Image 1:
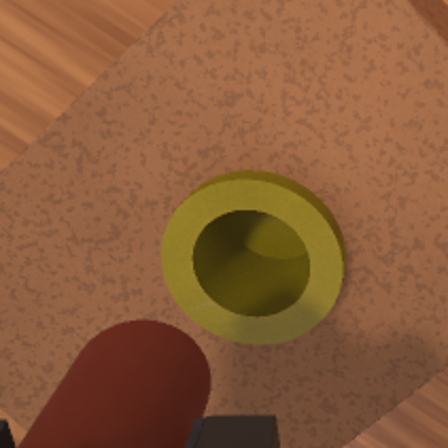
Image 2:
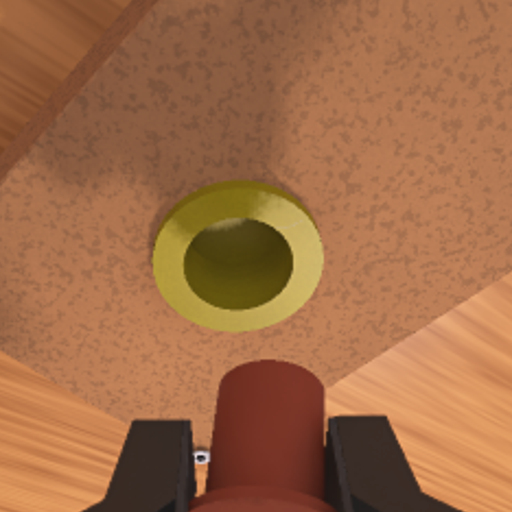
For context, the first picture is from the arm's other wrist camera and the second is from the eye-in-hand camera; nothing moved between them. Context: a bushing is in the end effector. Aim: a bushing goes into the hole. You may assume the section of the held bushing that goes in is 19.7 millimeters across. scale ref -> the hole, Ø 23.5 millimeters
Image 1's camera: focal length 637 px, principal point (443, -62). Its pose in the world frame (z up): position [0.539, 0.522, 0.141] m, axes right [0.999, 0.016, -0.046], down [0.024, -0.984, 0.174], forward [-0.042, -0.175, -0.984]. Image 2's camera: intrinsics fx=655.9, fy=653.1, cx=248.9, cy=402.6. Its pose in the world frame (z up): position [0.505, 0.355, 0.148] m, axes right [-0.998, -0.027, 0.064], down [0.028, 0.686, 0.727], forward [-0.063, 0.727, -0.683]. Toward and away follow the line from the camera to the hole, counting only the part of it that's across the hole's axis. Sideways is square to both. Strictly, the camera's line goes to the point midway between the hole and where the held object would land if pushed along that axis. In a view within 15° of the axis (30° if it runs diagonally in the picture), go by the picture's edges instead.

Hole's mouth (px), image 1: (251, 264)
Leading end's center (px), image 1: (140, 385)
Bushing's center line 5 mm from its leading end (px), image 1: (126, 413)
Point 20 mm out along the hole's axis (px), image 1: (209, 346)
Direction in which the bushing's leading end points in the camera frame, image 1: [-0.09, -0.07, 0.99]
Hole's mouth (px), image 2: (238, 266)
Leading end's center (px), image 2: (271, 395)
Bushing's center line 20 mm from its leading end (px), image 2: (264, 489)
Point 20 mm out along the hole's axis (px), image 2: (244, 327)
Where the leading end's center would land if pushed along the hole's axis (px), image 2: (258, 286)
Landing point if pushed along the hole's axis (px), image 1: (227, 238)

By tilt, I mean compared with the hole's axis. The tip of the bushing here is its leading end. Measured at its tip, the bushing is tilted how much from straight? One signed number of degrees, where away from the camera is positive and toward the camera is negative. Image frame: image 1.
+8.9°

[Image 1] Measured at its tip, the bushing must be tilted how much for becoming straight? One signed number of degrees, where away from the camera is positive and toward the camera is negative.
-8.9°

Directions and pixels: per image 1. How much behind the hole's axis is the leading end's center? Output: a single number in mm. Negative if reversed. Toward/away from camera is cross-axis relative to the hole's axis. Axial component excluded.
-2.6

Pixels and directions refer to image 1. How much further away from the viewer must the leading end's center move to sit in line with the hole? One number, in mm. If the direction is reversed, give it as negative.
2.6

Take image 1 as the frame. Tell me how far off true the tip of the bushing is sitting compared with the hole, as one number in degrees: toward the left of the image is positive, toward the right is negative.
4.2°

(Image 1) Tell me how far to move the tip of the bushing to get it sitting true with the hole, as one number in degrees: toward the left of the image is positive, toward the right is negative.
-4.2°
